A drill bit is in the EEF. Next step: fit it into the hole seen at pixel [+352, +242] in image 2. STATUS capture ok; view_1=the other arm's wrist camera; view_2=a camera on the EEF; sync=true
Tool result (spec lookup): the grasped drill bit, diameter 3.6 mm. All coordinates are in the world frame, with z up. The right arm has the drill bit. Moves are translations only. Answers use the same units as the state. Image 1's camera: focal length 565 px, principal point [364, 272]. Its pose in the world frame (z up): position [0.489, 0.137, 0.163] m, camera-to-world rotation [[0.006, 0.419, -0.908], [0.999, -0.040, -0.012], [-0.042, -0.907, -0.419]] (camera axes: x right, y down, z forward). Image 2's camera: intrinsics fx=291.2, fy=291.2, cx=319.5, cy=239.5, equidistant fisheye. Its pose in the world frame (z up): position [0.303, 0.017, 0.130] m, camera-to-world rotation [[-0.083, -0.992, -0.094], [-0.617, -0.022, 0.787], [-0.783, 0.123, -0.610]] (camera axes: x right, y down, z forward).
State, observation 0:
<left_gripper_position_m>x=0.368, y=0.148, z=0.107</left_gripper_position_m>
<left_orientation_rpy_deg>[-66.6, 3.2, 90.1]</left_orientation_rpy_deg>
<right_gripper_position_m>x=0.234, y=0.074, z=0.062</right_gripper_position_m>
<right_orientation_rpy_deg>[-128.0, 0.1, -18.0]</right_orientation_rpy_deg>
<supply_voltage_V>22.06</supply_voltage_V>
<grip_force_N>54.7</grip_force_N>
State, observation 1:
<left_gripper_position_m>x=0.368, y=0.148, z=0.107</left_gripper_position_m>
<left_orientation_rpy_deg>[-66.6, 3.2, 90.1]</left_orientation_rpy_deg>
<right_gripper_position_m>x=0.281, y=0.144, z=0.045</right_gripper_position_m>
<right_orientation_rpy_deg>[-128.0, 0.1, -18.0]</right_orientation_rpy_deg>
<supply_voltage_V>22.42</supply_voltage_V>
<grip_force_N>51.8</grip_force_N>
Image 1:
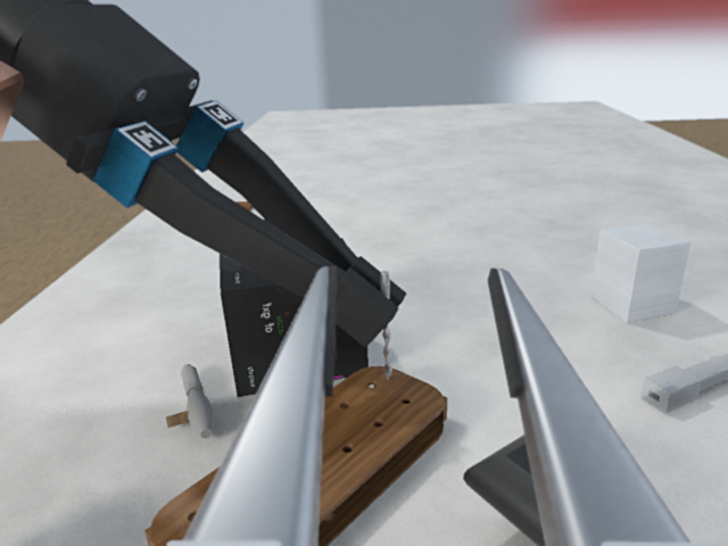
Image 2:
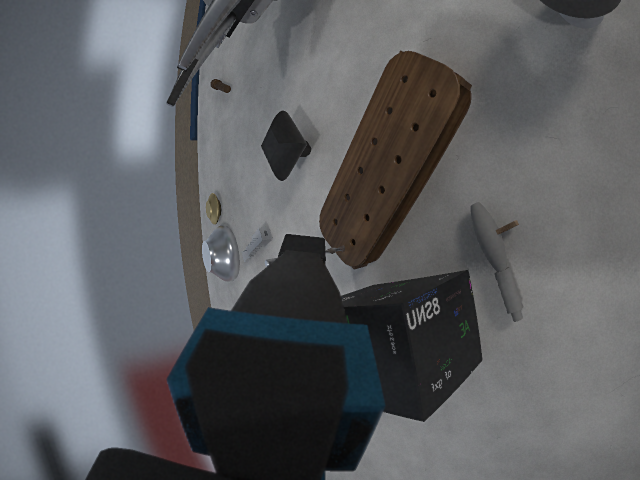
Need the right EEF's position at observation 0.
x=0.234, y=0.074, z=0.062
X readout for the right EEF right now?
0.281 m
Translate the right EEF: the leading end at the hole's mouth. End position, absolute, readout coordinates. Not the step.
x=0.285, y=0.137, z=0.044
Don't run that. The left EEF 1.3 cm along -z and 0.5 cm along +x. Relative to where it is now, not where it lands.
x=0.005, y=0.000, z=-0.013
